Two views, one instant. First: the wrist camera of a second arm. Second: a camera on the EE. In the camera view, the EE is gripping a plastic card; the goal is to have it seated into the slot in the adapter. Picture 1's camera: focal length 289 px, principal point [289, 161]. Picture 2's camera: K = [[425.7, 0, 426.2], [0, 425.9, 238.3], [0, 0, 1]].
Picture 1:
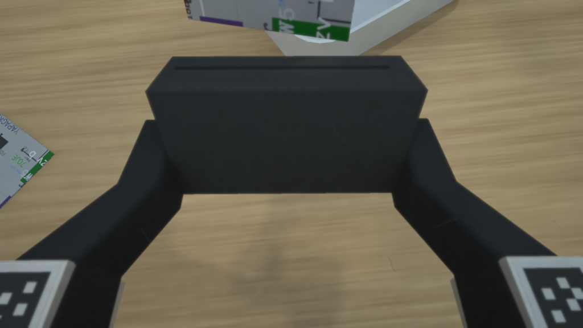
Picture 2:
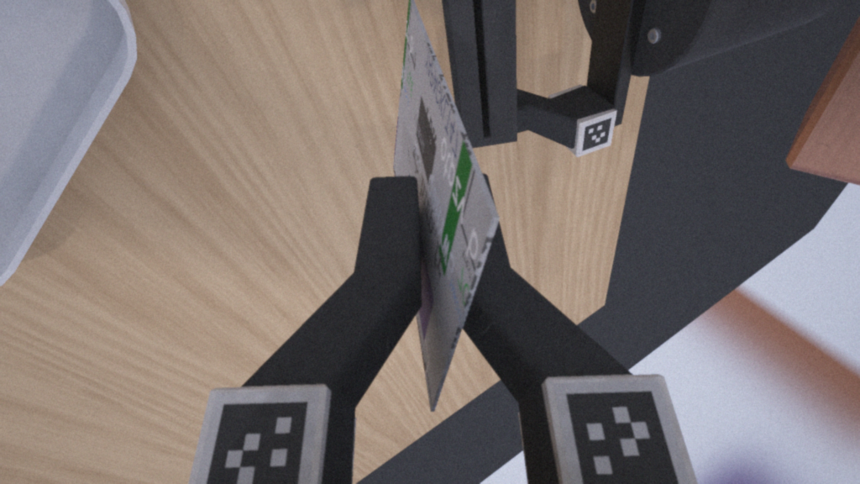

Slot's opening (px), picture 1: [282, 66]
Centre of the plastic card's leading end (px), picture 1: [264, 29]
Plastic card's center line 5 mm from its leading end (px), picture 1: [263, 13]
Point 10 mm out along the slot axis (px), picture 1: [282, 25]
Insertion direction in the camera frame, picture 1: [0.00, 0.76, 0.65]
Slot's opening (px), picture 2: [481, 57]
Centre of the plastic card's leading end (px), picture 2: [401, 94]
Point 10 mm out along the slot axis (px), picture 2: [485, 73]
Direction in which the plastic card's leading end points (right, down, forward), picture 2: [-0.15, -0.71, 0.69]
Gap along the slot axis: 1.9 mm
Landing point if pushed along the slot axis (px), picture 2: [401, 90]
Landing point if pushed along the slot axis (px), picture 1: [264, 35]
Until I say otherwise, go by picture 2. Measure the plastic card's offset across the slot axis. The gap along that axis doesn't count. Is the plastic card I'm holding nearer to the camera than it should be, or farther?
It's farther than it should be.
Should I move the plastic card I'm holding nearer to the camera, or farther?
I should move it nearer.
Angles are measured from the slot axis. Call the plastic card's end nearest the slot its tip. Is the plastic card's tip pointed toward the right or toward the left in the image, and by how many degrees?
Toward the left, 6.8°
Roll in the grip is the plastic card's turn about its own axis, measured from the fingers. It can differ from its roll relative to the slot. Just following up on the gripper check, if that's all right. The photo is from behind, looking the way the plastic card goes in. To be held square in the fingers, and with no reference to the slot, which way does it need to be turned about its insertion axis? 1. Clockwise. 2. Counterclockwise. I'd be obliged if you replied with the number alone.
2
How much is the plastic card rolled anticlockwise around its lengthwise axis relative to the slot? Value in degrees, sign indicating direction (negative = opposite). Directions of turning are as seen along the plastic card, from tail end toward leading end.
-17.1
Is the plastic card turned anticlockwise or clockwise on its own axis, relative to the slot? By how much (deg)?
17.1° clockwise
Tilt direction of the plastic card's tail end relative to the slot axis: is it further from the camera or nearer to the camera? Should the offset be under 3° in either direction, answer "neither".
neither
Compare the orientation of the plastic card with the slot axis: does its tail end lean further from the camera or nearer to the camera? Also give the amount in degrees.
0.8° nearer
